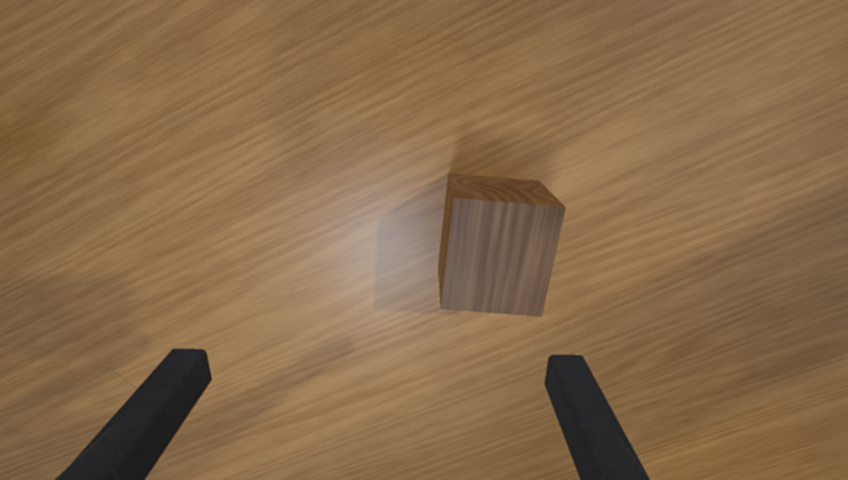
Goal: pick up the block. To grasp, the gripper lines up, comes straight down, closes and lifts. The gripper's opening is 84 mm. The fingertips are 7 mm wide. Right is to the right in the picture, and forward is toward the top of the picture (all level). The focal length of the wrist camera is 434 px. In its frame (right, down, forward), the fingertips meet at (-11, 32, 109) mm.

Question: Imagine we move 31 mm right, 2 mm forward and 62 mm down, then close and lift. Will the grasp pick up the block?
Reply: Yes

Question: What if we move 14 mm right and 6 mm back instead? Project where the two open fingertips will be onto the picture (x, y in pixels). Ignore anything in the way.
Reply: (271, 385) and (598, 390)
